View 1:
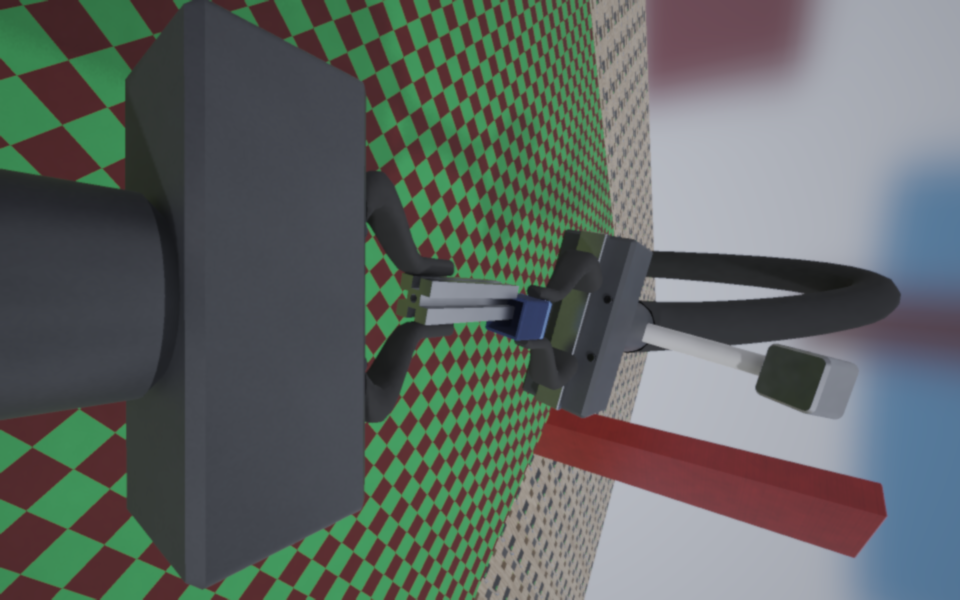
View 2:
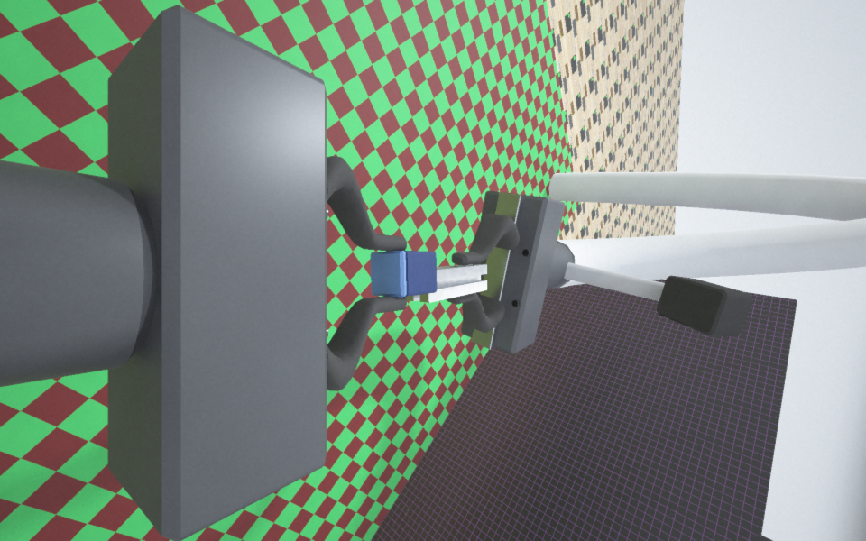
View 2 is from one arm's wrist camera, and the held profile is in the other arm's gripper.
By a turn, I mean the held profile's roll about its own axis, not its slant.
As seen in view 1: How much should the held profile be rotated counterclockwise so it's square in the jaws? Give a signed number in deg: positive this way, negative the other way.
13
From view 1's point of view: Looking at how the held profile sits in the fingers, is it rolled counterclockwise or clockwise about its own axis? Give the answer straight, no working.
clockwise
